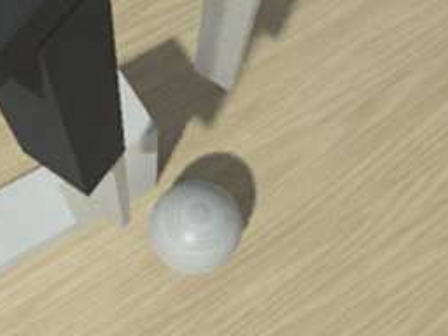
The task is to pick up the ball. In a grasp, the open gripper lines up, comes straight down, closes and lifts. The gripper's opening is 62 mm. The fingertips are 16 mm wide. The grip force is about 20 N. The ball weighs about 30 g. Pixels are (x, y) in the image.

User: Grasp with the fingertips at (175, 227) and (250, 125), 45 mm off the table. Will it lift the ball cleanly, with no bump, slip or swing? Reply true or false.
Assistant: false
